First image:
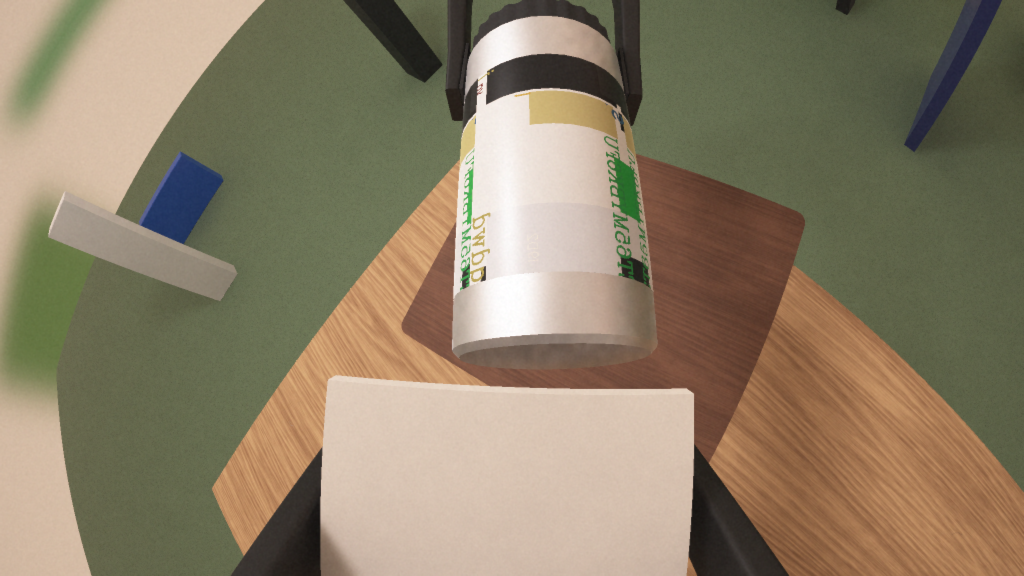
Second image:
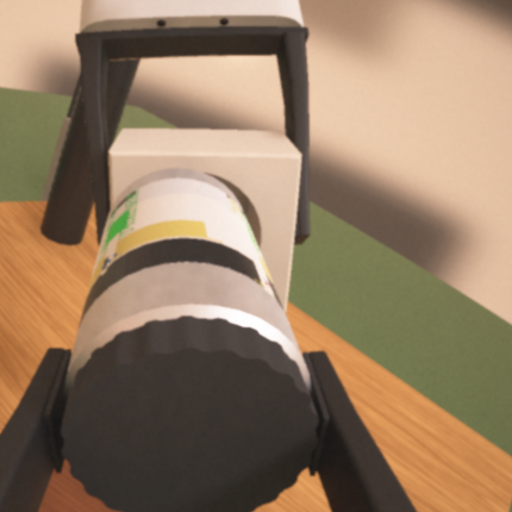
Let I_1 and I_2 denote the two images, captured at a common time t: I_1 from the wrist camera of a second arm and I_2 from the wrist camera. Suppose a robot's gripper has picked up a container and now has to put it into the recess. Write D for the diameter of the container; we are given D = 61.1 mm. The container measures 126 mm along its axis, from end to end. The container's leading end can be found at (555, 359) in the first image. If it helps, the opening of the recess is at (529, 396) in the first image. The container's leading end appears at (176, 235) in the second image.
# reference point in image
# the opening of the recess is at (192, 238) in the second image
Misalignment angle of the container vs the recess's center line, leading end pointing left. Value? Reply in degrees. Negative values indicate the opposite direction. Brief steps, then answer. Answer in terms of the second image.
Leading end at (176, 235)
50 mm back along its center line: (180, 290)
If it were straight, that would be at (173, 291)
The difference has a component of 6.3 px right
At about 2.9 px/mm, that's 6.3 / 2.9 = 2.2 mm
Its back end leans asin(2.2 / 50) = 3° that way, so its leading end points left
Answer: +3

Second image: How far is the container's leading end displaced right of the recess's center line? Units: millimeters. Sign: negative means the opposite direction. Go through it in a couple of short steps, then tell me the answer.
Leading end at (176, 235), recess at (192, 238)
Gap along the axis ≈ 11.0 mm
Pushed straight in, it lands at (176, 225)
Its miss has a component of 15.7 px left
Scale that way ≈ 2.2 px/mm
Offset = 15.7 / 2.2 = 7.1 mm
Answer: -7.1

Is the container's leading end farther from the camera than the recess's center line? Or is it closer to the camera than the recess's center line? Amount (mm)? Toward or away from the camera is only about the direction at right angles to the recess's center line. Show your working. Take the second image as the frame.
The second image: leading end at (176, 235), recess at (192, 238)
The first image: leading end at (555, 359), recess at (529, 396)
Let g be the gap along the axis, d the offset away from the second image's camera, and s the offset to the right in the second image
s ≈ -7.2 mm
In the second image it looks -1.7 mm out along the axis: 0.39 g + 0.92 d + 0.04 s = -1.7
In the first image it looks 11.3 mm out along the axis: 1.0 g - 0.05 d = 11.3
Solving: g = 11.0 mm, d = -6.2 mm
Answer: closer, 6.2 mm
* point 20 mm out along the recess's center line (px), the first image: (531, 333)
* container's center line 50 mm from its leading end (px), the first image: (550, 207)
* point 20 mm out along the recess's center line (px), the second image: (192, 257)
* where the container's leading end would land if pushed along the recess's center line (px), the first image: (554, 395)

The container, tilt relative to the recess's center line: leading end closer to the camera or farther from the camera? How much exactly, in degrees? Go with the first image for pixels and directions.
0 degrees
